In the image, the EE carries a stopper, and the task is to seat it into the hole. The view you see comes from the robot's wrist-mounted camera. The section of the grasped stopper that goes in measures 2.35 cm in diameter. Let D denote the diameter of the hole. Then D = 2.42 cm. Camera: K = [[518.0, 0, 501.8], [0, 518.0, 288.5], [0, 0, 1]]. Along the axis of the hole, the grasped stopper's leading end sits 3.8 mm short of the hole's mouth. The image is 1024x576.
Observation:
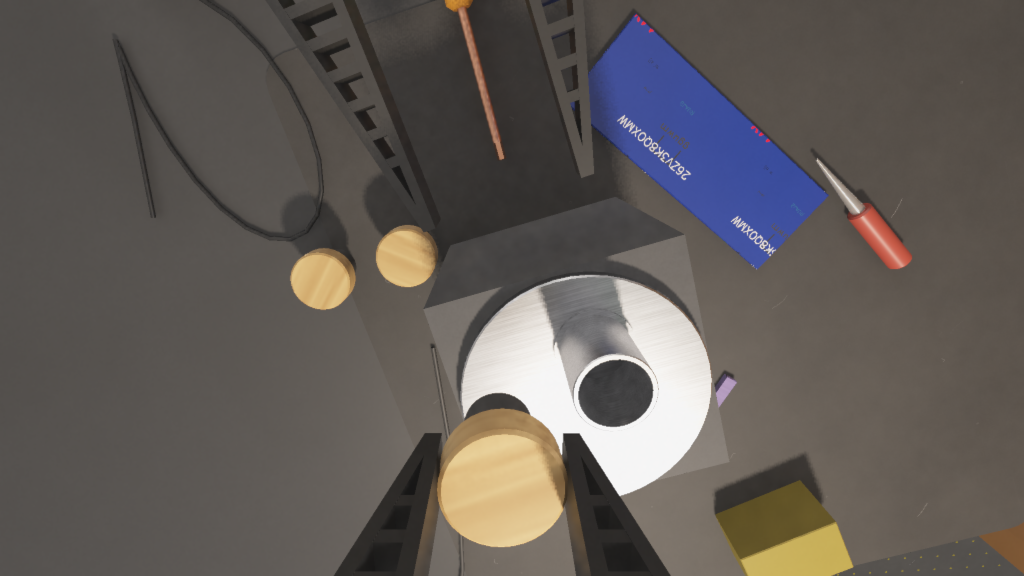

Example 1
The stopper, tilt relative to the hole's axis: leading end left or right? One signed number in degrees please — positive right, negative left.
-3.0
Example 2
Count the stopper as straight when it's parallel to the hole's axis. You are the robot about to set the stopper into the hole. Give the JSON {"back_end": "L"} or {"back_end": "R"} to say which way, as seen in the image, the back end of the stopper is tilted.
{"back_end": "R"}
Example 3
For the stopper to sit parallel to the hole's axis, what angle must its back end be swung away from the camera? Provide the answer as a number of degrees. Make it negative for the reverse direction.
4.2
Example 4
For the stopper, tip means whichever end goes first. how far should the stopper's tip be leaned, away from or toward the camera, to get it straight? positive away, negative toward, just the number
-4.2°
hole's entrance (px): (615, 394)
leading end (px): (498, 424)
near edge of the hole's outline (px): (609, 360)
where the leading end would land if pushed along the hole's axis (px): (498, 418)
